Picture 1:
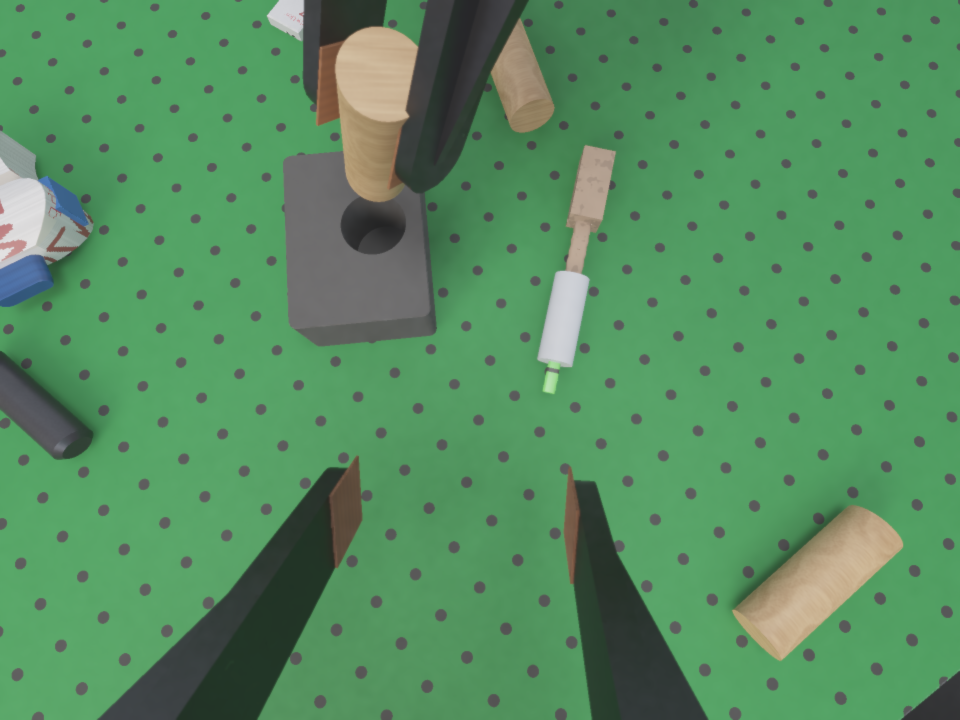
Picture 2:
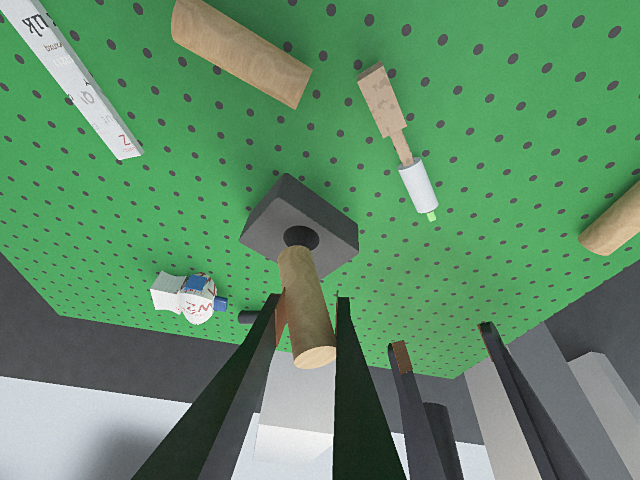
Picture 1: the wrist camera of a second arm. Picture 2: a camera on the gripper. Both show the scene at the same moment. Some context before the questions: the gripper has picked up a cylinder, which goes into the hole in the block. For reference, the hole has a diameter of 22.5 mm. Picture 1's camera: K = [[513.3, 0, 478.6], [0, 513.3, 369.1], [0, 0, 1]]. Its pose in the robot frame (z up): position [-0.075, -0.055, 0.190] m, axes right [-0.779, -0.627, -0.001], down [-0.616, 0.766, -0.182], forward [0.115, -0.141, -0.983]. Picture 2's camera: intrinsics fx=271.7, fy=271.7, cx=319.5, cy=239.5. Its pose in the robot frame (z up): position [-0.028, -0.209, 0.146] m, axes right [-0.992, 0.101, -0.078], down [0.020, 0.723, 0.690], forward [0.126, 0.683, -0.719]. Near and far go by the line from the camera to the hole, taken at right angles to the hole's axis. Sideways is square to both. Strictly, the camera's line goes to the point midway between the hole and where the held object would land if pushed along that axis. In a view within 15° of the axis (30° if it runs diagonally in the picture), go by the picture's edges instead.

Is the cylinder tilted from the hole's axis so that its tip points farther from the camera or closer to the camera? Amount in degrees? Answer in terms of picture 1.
farther, 16°
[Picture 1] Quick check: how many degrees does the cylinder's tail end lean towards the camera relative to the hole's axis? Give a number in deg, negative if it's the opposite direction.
16
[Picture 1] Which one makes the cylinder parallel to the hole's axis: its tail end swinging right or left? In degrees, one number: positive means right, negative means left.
-7
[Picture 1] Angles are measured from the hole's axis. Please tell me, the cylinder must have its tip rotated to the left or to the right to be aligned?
To the right.
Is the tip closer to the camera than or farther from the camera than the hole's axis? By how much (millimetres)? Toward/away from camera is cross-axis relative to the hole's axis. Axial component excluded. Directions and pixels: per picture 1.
farther, 3.3 mm
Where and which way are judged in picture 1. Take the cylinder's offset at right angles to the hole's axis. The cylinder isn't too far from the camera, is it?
Yes, it is.
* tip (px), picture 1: (376, 171)
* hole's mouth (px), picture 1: (373, 223)
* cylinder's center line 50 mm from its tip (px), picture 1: (382, 87)
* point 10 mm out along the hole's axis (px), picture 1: (367, 209)
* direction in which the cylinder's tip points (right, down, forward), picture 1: [-0.22, -0.03, 0.98]
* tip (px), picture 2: (294, 257)
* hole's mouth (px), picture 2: (301, 239)
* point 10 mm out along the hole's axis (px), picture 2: (299, 251)
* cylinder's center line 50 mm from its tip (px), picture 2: (314, 346)
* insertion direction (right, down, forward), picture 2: [0.08, -0.69, 0.72]
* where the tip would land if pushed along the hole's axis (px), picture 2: (300, 229)
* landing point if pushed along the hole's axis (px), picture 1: (389, 208)
